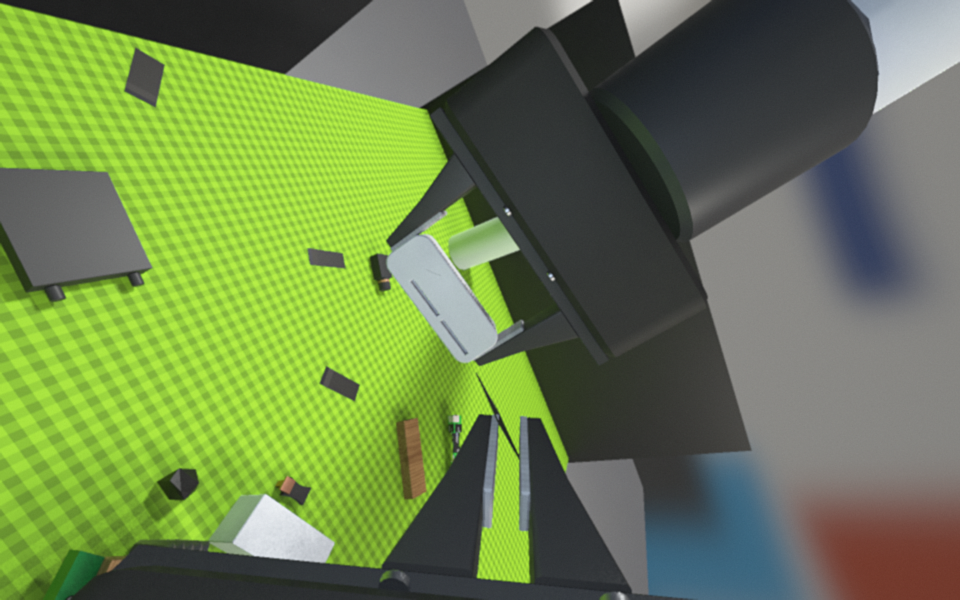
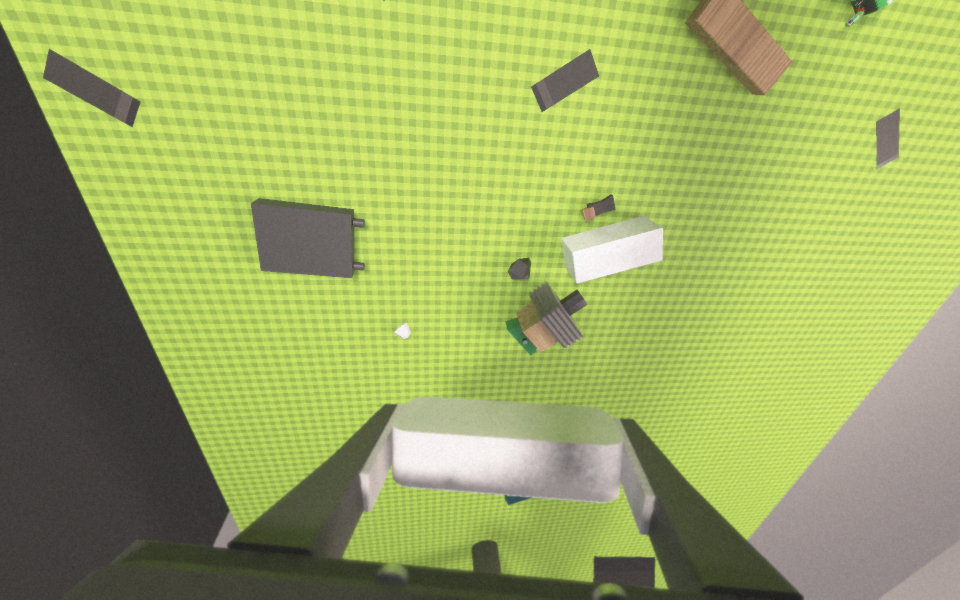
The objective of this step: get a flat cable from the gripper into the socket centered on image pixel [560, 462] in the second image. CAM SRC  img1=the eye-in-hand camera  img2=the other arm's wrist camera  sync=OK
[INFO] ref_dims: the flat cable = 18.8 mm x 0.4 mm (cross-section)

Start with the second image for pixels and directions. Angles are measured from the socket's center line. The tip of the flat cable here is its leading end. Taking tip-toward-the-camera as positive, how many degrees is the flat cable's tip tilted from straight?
-9 degrees
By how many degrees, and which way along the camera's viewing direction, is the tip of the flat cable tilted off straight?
9° away from the camera
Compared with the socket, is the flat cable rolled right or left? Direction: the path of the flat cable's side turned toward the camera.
Right
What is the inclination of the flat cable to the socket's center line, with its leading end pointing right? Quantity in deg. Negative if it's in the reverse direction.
-2
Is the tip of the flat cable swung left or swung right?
It's swung left.
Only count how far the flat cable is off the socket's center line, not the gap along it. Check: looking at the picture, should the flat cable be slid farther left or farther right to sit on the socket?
Farther left
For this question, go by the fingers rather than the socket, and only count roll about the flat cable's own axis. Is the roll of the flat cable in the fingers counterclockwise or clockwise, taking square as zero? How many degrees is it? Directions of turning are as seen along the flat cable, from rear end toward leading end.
Counterclockwise, 30°
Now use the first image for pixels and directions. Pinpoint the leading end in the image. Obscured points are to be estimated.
(487, 391)
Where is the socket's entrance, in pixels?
(454, 337)
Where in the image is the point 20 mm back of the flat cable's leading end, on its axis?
(496, 412)
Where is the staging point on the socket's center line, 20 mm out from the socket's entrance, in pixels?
(451, 352)
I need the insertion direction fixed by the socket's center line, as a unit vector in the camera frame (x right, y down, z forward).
[-0.03, -0.17, 0.99]
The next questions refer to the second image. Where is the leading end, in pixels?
(624, 557)
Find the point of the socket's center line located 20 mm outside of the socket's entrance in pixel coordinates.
(556, 522)
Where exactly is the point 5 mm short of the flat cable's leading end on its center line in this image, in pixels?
(624, 574)
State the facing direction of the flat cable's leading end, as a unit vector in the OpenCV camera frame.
[0.04, -1.00, 0.06]
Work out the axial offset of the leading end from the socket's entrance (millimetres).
27 mm
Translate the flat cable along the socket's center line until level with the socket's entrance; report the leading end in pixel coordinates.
(630, 474)
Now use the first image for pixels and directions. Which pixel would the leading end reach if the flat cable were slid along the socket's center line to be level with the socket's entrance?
(485, 366)
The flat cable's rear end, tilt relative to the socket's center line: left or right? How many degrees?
Right, 7°
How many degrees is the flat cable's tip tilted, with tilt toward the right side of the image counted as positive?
-7°
